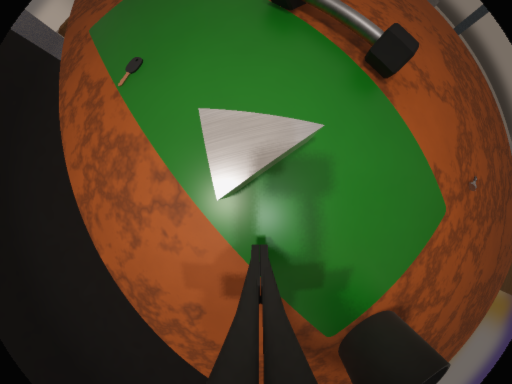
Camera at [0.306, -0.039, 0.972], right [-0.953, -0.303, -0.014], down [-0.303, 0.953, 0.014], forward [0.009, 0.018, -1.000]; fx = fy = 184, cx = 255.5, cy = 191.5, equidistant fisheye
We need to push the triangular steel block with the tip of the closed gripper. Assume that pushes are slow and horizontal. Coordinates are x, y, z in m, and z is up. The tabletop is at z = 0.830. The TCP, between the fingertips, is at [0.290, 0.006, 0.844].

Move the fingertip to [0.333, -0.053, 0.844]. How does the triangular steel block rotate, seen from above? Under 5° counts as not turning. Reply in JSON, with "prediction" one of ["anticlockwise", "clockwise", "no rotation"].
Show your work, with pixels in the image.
The push goes from [259, 254] to [228, 159].
In the image, it goes mostly up.
The center of mass is at [248, 148].
The push's line passes left of the center of mass.
Pushing up, left of the center of mass, turns it clockwise.
Answer: {"prediction": "clockwise"}
